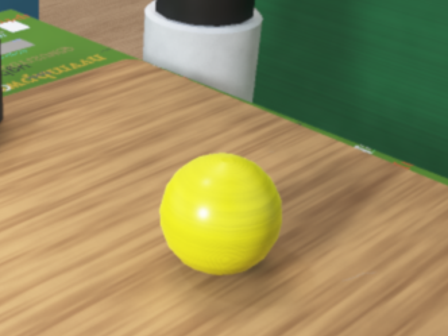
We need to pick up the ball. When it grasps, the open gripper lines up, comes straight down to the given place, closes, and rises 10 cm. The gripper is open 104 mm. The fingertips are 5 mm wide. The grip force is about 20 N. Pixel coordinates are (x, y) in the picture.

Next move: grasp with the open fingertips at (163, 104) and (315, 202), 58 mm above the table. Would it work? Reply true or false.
false
